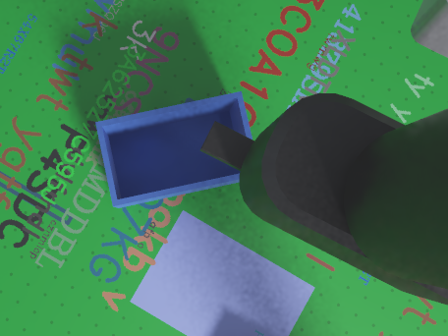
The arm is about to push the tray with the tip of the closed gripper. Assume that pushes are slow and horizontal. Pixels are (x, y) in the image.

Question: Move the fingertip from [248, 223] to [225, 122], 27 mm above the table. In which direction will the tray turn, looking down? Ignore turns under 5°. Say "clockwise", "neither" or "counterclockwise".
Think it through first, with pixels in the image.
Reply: In the image, it goes mostly up.
The center of mass is at [176, 153].
The push's line passes right of the center of mass.
Pushing up, right of the center of mass, turns it counterclockwise.
Answer: counterclockwise
